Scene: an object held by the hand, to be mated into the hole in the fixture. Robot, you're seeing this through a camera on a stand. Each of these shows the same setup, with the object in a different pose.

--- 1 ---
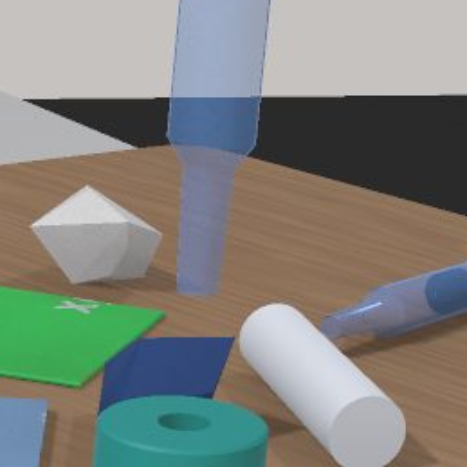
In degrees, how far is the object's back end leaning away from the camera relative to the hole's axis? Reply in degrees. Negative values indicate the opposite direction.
0
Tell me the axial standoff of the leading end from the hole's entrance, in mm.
15.5

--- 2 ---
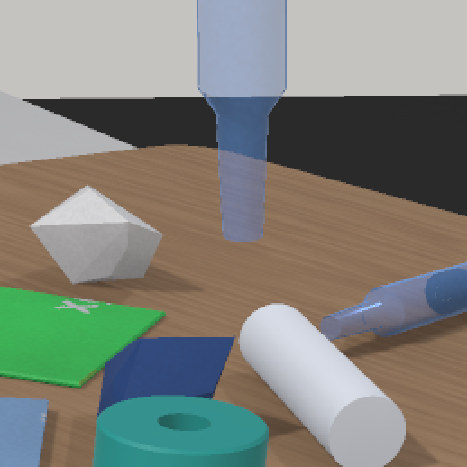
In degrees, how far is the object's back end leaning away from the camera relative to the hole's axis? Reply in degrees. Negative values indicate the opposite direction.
-5
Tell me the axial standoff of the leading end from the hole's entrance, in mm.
21.6

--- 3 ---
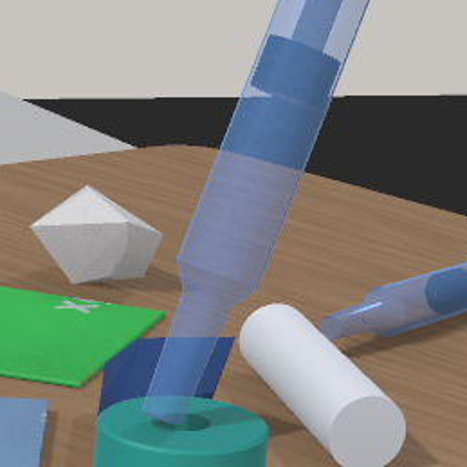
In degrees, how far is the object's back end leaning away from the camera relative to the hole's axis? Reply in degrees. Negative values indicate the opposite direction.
14
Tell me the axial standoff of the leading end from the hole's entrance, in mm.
1.0

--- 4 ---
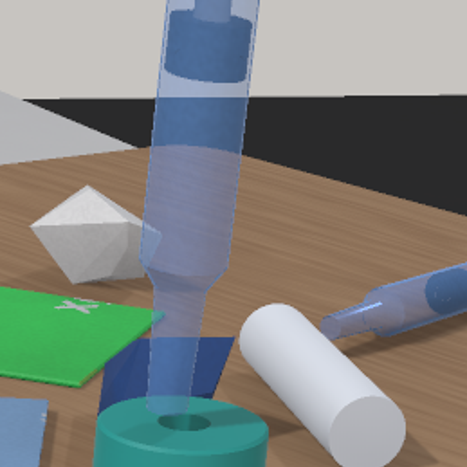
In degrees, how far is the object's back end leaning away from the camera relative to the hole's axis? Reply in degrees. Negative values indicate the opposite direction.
-3
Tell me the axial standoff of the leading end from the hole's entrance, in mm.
2.0

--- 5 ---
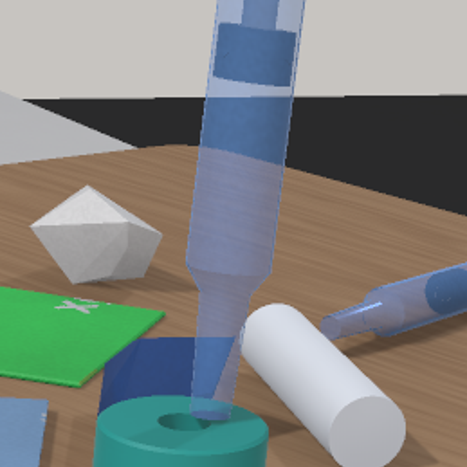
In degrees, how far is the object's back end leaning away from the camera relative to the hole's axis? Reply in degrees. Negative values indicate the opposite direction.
6
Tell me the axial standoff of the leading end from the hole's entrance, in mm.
0.4

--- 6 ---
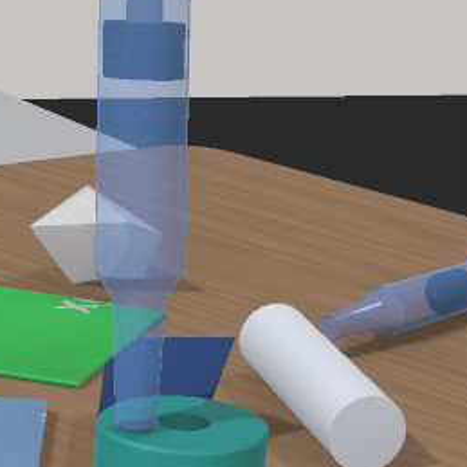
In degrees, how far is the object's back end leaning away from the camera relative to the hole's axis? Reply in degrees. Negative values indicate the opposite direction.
6
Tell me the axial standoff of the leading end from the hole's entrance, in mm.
0.4

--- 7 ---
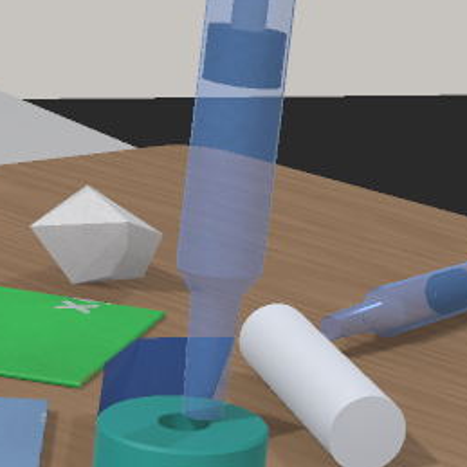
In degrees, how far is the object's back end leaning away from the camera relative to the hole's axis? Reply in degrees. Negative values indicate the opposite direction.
2
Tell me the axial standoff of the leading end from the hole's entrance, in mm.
0.3
